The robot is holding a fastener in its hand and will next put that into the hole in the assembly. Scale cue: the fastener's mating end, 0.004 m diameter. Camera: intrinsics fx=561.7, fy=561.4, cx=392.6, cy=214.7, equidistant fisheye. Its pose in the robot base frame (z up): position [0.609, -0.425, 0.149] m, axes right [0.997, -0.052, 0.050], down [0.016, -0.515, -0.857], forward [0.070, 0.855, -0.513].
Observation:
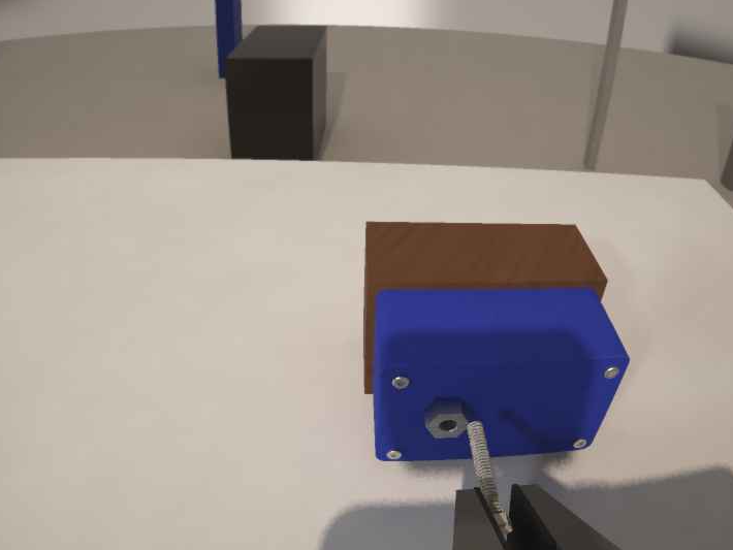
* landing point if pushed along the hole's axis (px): (469, 401)
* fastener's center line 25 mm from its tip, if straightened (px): (491, 513)

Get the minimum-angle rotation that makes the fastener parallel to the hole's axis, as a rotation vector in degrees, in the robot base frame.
[1, 0, -1]
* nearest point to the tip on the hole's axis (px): (451, 450)
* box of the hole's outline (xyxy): [439, 420, 457, 431]
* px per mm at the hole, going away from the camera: 2.2

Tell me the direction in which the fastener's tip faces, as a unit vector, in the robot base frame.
[-0.01, 1.00, -0.02]
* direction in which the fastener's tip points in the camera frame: [-0.06, -0.50, 0.86]
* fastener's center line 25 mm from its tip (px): (492, 512)
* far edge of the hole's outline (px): (449, 431)

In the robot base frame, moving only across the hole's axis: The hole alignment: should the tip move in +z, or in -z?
-z
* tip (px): (474, 425)

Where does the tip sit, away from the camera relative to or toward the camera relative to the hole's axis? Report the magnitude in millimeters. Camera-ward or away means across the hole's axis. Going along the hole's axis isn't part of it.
toward, 9.0 mm

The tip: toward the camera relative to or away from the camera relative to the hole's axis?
toward
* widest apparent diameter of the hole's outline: 18 px
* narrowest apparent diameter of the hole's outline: 11 px
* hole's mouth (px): (448, 426)
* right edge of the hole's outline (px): (457, 424)

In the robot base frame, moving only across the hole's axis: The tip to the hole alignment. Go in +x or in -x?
-x
